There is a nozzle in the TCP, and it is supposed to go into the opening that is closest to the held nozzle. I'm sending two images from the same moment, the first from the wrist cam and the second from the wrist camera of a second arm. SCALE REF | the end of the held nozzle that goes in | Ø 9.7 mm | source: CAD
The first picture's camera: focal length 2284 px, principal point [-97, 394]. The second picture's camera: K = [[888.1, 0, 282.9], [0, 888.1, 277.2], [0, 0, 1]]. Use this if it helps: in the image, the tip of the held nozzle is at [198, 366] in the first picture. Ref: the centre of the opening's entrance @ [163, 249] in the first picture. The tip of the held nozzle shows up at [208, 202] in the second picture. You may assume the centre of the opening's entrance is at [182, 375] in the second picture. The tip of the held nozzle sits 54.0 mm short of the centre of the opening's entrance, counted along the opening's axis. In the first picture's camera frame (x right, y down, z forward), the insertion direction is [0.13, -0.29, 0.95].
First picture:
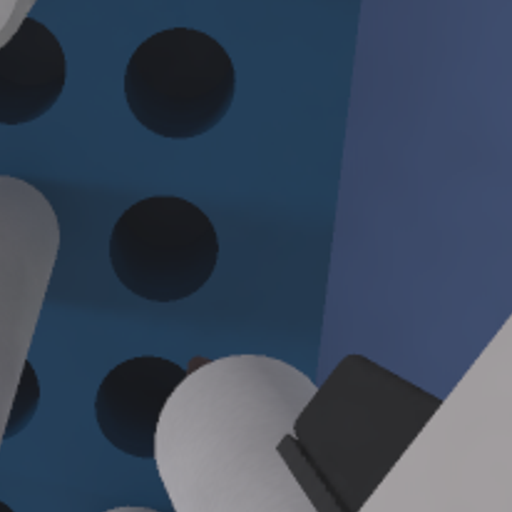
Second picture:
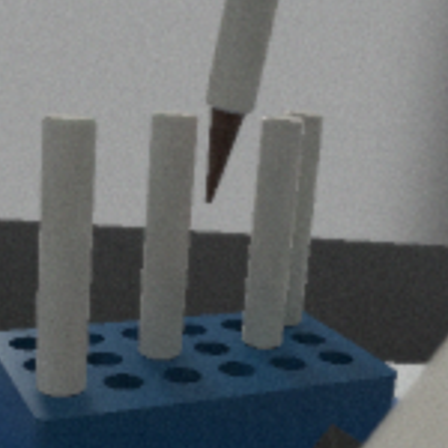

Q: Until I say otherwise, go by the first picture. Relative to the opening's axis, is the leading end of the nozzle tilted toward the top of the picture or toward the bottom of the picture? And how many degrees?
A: Down, 4 degrees

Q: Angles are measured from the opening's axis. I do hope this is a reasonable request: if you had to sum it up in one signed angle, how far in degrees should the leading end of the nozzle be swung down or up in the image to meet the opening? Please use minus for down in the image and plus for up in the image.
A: +4°

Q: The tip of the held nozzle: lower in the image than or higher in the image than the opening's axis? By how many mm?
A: Higher, 2.0 mm

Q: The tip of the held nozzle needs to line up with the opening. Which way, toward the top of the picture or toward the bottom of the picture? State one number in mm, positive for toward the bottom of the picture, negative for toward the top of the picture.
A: 2.0

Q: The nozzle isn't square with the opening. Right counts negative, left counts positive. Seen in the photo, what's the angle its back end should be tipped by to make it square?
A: 8°

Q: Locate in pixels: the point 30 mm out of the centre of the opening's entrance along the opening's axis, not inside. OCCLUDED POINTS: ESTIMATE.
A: [156, 317]

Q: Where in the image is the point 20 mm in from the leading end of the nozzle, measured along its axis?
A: [229, 418]

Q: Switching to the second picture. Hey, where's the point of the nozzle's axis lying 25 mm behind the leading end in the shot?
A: [226, 116]

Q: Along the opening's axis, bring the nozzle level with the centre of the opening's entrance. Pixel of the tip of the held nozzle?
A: [194, 379]

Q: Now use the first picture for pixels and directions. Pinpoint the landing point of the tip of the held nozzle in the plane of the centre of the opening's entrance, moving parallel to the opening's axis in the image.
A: [202, 232]
